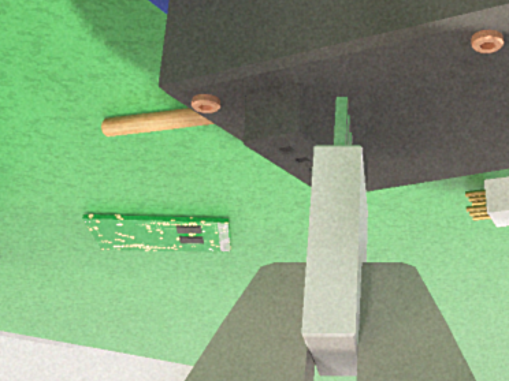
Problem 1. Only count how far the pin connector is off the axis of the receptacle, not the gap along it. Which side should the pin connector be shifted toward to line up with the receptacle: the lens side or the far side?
the far side
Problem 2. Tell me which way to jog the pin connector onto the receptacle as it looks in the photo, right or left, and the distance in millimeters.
Left, 5.5 millimeters
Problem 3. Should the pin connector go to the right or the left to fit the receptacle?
It should go to the left.
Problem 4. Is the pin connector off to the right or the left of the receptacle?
It's off to the right.
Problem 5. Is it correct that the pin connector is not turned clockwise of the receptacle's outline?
No
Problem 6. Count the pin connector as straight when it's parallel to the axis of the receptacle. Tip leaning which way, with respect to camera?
Away from the camera.
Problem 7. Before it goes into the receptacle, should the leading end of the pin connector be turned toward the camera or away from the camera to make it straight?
toward
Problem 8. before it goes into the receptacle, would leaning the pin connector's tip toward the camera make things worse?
no
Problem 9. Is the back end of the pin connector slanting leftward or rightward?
It slants leftward.
